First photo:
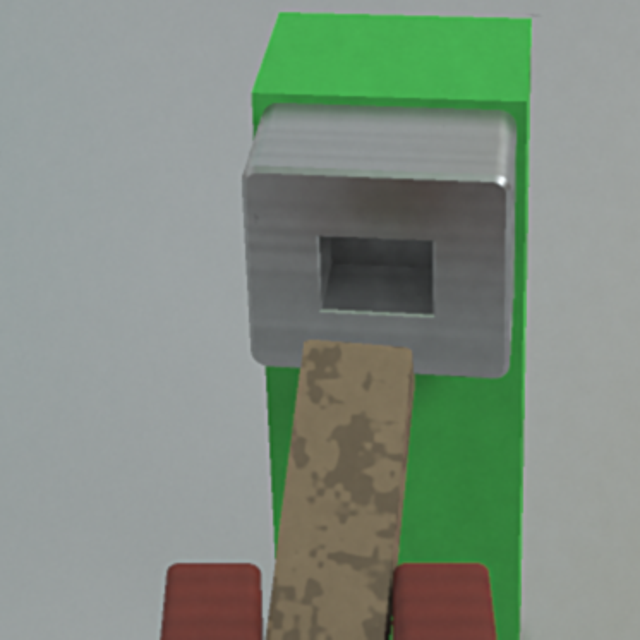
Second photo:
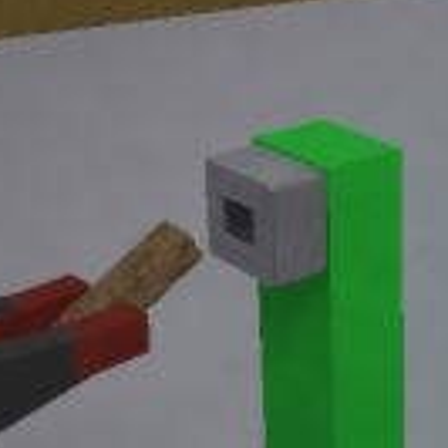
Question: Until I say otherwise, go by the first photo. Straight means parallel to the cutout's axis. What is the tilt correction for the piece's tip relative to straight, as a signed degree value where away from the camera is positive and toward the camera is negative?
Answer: +31°
